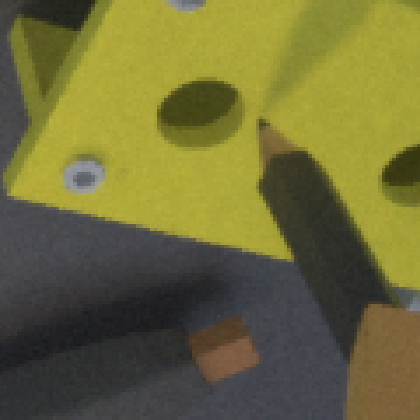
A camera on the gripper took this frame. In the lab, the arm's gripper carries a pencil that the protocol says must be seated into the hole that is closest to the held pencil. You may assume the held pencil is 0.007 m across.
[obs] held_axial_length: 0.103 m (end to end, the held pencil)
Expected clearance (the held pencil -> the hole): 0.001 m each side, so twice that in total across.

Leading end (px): (260, 121)
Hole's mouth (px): (201, 114)
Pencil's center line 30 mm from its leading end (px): (348, 284)
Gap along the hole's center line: 1 mm
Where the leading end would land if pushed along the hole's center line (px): (258, 116)
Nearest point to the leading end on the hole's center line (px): (203, 119)
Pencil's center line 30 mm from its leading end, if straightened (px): (339, 330)
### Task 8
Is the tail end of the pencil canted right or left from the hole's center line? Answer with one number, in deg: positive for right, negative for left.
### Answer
4
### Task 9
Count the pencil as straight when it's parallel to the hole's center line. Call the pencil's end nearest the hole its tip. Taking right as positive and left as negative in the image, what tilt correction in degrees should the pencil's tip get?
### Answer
4°
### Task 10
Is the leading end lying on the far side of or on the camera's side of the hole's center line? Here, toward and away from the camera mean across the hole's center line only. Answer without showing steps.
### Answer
Far side
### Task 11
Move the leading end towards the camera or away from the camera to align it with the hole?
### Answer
Towards
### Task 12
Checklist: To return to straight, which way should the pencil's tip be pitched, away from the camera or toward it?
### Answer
The tip should be pitched 10° toward the camera.
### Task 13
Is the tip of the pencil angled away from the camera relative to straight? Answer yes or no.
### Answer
yes
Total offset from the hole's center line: 6 mm
